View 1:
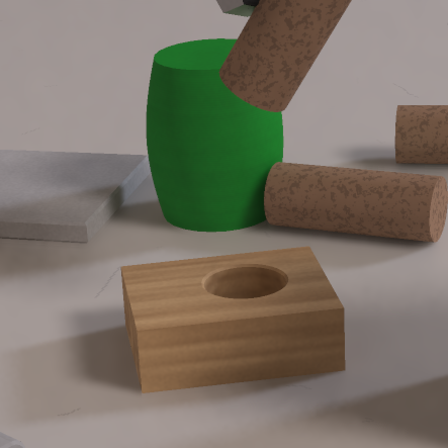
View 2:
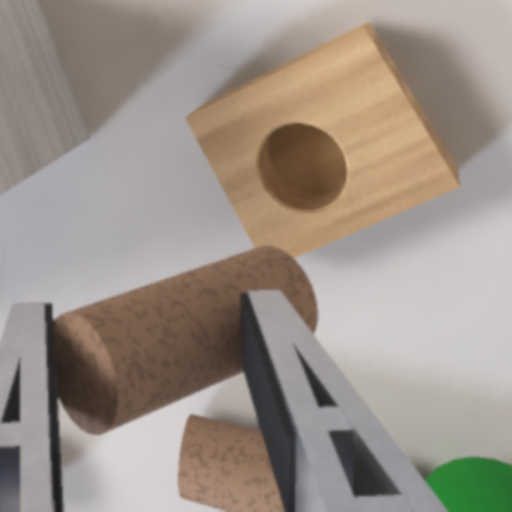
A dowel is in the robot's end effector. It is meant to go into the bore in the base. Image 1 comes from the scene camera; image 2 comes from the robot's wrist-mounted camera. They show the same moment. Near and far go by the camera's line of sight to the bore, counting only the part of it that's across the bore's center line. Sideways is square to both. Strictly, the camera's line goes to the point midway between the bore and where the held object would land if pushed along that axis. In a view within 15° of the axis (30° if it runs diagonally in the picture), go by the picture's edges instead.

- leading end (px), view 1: (253, 88)
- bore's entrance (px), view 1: (244, 280)
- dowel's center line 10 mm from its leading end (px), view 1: (280, 42)
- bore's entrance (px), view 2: (302, 166)
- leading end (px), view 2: (278, 296)
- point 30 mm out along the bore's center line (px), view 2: (275, 214)
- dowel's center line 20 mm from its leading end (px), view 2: (177, 335)
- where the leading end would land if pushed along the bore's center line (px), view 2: (307, 228)
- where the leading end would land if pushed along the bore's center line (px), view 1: (260, 258)
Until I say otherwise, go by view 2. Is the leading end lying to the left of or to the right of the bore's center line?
right
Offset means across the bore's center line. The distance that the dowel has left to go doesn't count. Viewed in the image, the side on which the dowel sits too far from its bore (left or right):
Right
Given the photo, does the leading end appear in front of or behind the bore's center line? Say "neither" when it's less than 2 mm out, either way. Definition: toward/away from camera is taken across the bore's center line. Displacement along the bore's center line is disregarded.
behind
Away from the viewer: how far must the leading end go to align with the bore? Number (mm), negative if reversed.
-9.2
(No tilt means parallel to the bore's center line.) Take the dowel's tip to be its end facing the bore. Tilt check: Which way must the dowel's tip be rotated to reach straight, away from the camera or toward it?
The tip must be rotated 17° away from the camera.
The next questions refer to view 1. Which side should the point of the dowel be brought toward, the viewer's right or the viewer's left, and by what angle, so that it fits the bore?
The viewer's right, 30°
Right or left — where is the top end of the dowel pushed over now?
It is pushed over to the right.
